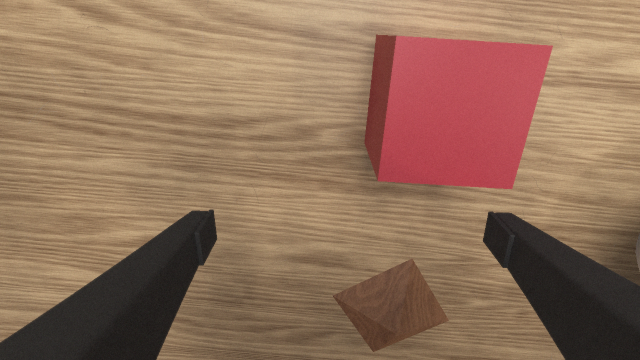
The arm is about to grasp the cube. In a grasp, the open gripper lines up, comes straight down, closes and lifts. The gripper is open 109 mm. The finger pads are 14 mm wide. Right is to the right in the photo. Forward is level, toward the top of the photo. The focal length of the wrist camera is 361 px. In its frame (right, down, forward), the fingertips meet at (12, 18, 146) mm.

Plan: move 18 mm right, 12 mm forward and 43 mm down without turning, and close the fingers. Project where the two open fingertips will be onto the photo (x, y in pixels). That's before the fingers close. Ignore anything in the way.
(272, 162) and (489, 163)

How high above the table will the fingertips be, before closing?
21 mm

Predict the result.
A finger catches its edge, and pushes it aside.
